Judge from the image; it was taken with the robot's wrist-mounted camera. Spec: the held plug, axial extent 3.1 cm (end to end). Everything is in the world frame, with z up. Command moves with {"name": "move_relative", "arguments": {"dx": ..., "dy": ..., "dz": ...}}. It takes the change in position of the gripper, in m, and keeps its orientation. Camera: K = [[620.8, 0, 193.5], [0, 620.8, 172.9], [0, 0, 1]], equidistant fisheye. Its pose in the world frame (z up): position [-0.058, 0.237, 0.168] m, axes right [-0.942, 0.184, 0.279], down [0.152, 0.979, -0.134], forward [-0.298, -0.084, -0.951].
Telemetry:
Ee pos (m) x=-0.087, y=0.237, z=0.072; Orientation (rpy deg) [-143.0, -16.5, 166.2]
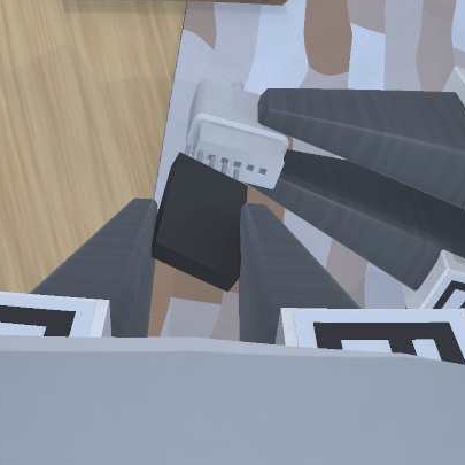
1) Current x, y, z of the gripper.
x=-0.087, y=0.237, z=0.072
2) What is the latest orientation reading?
[-143.0, -16.5, 166.2]
